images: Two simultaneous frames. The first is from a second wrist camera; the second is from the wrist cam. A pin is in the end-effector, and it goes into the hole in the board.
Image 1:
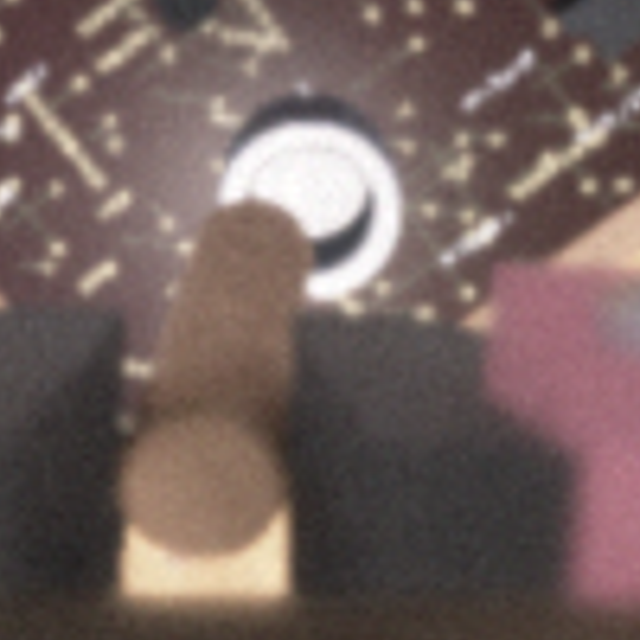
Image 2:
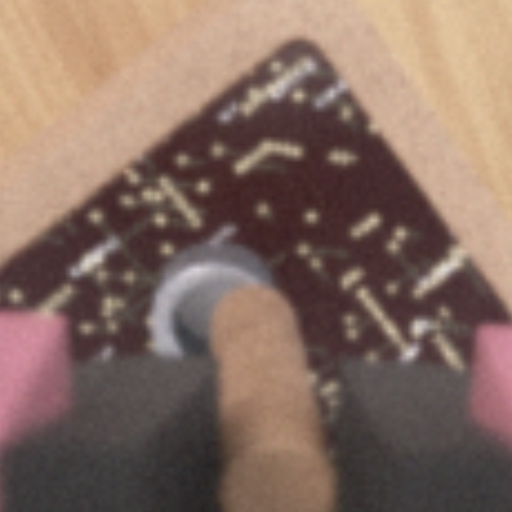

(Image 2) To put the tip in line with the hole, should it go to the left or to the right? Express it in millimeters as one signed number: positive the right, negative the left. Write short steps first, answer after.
Tip at [253, 324], hole at [215, 327]
Gap along the axis ≈ 5.7 mm
Pushed straight in, it lands at [253, 311]
Its miss has a component of 37.4 px to the right
Scale that way ≈ 8.29 px/mm
Offset = 37.4 / 8.29 = 4.5 mm
Answer: -4.5

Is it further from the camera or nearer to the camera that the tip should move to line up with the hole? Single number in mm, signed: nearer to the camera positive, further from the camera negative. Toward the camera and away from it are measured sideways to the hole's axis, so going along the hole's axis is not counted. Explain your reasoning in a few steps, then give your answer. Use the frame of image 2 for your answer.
Image 2: tip at [253, 324], hole at [215, 327]
Image 1: tip at [253, 253], hole at [310, 212]
Let g be the gap along the axis, d the offset away from image 2's camera, and s the offset to the right in image 2
s ≈ 4.5 mm
In image 2 it looks -0.8 mm out along the axis: 0.28 g + 0.96 d - 0.05 s = -0.8
In image 1 it looks 3.2 mm out along the axis: 0.25 g - 0.96 d - 0.1 s = 3.2
Solving: g = 5.8 mm, d = -2.3 mm
Answer: -2.3

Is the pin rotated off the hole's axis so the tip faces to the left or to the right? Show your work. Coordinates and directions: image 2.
Tip at [253, 324]
50 mm back along its center line: [280, 495]
If it were straight, that would be at [254, 494]
The difference has a component of 26.6 px to the right
At about 12.07 px/mm, that's 26.6 / 12.07 = 2.2 mm
Its rear end leans asin(2.2 / 50) = 3° that way, so its tip points to the left
Answer: left

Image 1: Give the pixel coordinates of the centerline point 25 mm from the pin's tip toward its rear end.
[231, 349]

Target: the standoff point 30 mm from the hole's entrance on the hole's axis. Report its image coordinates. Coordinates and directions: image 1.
[314, 320]

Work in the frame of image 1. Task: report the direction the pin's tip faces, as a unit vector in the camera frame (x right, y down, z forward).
[0.00, -0.36, 0.93]

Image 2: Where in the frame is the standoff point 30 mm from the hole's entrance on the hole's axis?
[207, 412]

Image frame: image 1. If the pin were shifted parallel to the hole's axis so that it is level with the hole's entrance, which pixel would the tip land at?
[255, 235]
